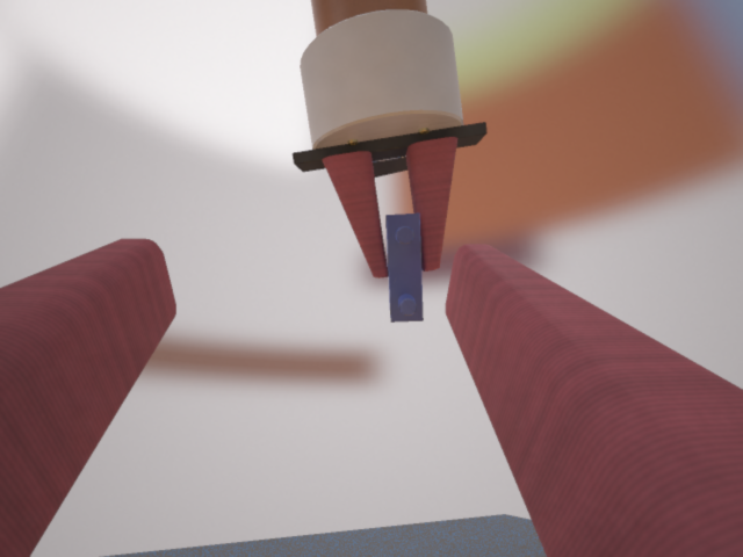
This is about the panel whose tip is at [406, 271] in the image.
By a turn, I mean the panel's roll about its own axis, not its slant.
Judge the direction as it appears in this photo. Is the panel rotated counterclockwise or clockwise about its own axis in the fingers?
clockwise
